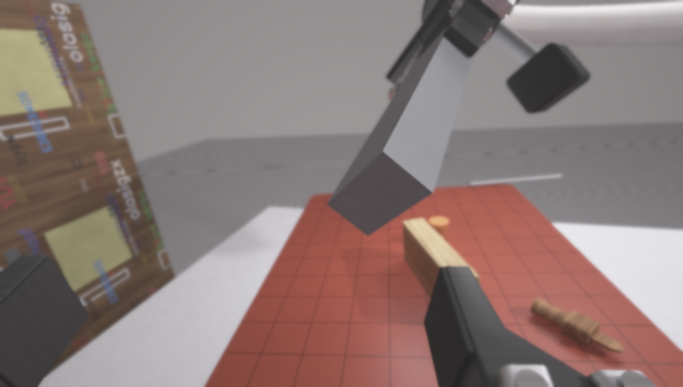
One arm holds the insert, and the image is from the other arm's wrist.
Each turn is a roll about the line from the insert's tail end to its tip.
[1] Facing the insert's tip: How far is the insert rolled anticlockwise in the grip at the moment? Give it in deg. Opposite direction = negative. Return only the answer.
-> -4
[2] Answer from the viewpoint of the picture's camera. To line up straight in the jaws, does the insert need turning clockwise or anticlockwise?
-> anticlockwise
